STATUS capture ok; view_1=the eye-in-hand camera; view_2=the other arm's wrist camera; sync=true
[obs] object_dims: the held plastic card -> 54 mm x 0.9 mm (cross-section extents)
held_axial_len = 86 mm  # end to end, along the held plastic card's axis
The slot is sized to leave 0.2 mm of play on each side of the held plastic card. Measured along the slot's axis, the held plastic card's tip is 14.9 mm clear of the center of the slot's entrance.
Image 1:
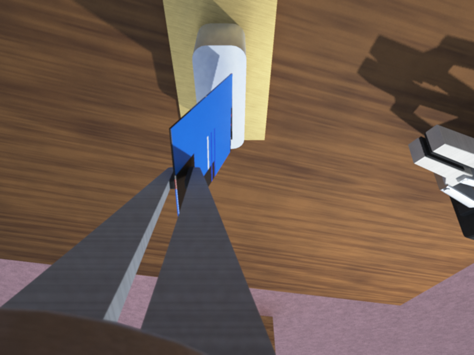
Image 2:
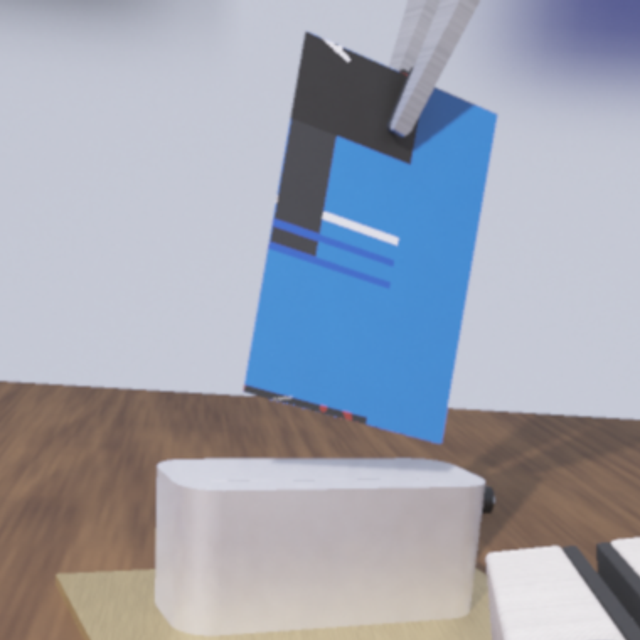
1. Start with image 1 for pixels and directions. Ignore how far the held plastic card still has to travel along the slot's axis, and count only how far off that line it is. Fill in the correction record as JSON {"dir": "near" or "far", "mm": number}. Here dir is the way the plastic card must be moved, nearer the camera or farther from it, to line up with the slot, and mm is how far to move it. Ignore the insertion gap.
{"dir": "far", "mm": 6.0}
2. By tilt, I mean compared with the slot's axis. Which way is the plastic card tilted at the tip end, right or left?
Right
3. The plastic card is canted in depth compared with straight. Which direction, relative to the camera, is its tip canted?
Away from the camera
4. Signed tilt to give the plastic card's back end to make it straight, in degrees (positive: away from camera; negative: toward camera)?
+12.8°
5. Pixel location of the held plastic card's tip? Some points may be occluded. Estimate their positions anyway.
[231, 114]
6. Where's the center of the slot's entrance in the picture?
[231, 109]
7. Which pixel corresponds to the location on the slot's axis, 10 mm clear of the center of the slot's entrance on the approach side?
[231, 118]
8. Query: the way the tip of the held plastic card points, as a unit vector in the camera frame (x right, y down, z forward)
[0.27, -0.53, 0.81]
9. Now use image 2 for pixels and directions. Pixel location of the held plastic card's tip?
[346, 419]
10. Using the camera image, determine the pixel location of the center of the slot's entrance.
[319, 479]
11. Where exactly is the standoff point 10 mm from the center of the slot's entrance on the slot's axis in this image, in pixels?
[322, 439]
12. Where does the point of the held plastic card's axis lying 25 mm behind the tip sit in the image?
[363, 318]
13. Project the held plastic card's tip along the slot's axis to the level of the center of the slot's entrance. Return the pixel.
[341, 479]
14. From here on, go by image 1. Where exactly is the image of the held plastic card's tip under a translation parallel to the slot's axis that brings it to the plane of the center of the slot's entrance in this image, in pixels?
[231, 102]
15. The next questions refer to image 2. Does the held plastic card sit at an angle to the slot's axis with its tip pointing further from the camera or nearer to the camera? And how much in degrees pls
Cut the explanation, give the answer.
Nearer, 19.5°
